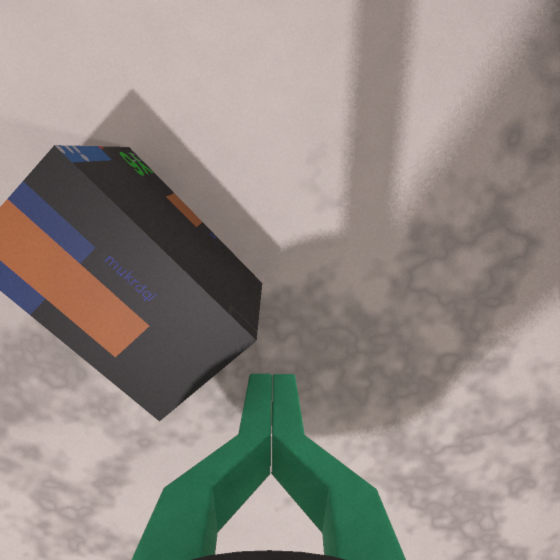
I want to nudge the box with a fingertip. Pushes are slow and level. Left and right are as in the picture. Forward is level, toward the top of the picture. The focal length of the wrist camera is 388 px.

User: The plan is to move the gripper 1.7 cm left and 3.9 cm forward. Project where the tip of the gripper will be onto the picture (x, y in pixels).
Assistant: (221, 299)

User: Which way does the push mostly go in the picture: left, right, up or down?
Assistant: up

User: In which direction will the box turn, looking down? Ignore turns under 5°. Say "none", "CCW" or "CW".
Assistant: CCW
